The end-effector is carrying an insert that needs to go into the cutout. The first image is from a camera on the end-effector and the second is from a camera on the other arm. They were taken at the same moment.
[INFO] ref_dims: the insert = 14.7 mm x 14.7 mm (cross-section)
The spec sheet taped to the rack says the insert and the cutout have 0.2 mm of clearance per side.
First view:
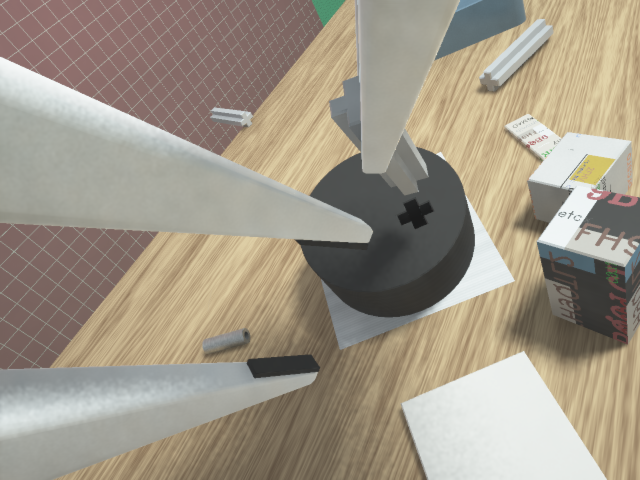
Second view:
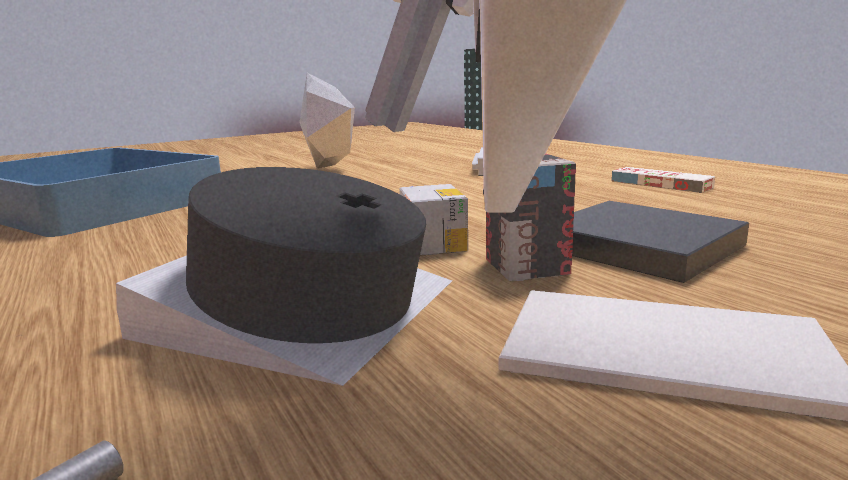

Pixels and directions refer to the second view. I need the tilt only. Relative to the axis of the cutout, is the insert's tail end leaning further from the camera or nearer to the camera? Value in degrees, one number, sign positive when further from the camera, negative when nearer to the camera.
-12

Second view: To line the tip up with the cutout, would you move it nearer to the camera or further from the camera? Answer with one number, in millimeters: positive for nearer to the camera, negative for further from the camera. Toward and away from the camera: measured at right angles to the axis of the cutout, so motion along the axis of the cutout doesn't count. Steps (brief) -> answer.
The second view: tip at (384, 122), cutout at (358, 200)
The first view: tip at (408, 176), cutout at (414, 213)
Let g be the gap along the axis, d the offset away from the second view's camera, and s the offset to the right in the second view
s ≈ 4.6 mm
In the second view it looks 28.0 mm out along the axis: 0.95 g + 0.32 d = 28.0
In the first view it looks 3.4 mm across the axis (right is positive): 0.89 d + 0.46 s = 3.4
Solving: g = 29.0 mm, d = 1.4 mm
So: 1.4

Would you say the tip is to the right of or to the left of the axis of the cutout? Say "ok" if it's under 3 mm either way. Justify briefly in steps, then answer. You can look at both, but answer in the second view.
Tip at (384, 122), cutout at (358, 200)
Gap along the axis ≈ 29.1 mm
Pushed straight in, it lands at (371, 201)
Its miss has a component of 12.7 px to the right
Scale that way ≈ 2.78 px/mm
Offset = 12.7 / 2.78 = 4.6 mm
So: Right

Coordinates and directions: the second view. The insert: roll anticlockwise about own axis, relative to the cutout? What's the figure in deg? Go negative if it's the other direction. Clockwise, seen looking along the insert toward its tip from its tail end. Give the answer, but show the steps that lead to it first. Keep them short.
Across its tip, its midline runs from (371, 112) to (397, 131)
Matched to the cutout, that would run from (368, 112) to (400, 131)
So it's rolled about 14° clockwise
So: -14

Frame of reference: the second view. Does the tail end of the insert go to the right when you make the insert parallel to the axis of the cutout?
No

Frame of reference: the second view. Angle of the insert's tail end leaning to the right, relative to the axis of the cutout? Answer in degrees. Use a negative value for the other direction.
10
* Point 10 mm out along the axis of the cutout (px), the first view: (409, 200)
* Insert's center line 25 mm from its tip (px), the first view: (390, 150)
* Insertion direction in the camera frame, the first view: [0.40, 0.49, 0.77]
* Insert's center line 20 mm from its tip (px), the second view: (403, 67)
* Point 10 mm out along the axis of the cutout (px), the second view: (362, 173)
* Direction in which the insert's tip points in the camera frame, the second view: [-0.35, 0.78, 0.52]
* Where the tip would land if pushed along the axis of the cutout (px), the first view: (424, 215)
